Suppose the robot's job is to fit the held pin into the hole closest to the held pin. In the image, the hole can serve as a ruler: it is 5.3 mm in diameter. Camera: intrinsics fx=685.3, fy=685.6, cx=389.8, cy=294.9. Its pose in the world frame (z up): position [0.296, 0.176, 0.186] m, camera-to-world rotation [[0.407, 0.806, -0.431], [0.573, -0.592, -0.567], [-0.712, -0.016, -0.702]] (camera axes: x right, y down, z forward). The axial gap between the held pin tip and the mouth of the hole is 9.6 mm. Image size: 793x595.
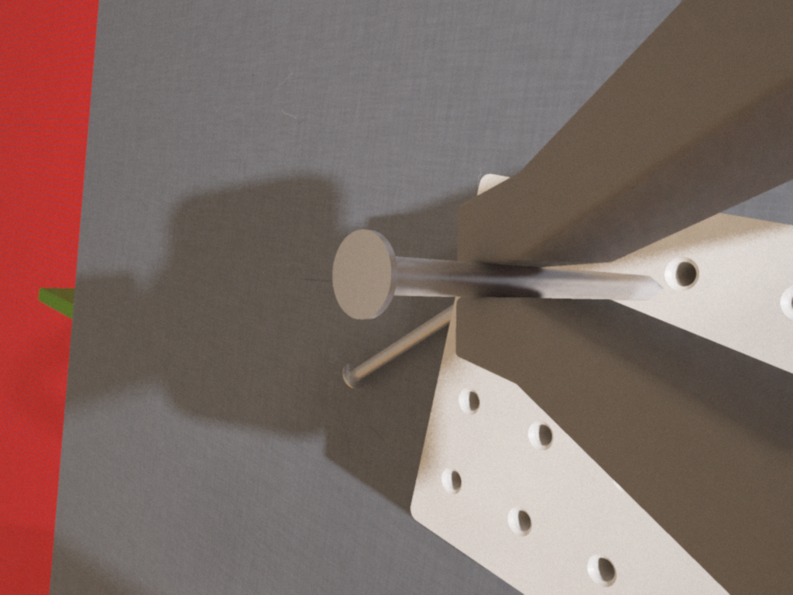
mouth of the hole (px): (681, 273)
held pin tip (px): (661, 288)
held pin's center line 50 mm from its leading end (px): (508, 281)
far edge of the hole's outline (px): (669, 273)
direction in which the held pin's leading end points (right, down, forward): [0.73, 0.02, 0.68]
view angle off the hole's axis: 22°
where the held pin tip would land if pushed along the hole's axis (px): (681, 289)
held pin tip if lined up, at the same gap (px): (662, 272)
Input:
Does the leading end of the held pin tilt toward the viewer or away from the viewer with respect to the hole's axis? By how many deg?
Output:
toward, 1°
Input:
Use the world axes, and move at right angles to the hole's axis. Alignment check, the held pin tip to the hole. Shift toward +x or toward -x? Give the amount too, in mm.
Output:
-x, 3 mm
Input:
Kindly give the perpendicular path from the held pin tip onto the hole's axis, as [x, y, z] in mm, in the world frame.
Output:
[-2.7, 2.0, 0.0]
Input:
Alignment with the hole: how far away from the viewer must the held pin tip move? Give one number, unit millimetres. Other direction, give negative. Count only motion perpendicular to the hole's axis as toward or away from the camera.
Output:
0
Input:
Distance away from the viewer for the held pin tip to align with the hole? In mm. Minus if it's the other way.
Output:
0
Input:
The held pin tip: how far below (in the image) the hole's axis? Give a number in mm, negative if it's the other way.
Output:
3
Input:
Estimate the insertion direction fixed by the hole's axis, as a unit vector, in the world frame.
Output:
[0.00, 0.00, -1.00]
